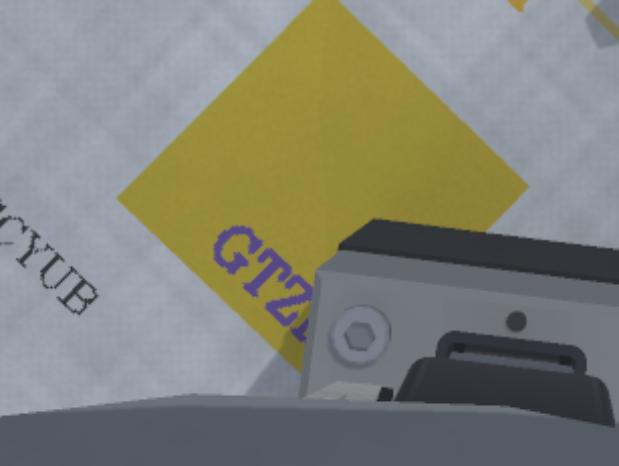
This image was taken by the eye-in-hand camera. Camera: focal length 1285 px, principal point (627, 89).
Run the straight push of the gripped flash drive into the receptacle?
Yes. It's lined up and straight, so guide it straight in.
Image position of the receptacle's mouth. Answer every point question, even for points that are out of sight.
(509, 375)
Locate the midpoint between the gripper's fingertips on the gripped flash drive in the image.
(500, 454)
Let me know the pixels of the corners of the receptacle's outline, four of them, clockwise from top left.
(448, 341), (576, 357), (569, 409), (441, 394)
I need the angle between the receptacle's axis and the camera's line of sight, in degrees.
12.5°
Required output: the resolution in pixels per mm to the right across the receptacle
10.1
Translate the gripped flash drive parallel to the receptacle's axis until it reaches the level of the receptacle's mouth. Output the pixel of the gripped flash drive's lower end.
(509, 375)
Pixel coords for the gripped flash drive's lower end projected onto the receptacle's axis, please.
(508, 381)
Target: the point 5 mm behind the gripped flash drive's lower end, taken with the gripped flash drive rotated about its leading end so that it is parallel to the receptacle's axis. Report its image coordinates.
(507, 393)
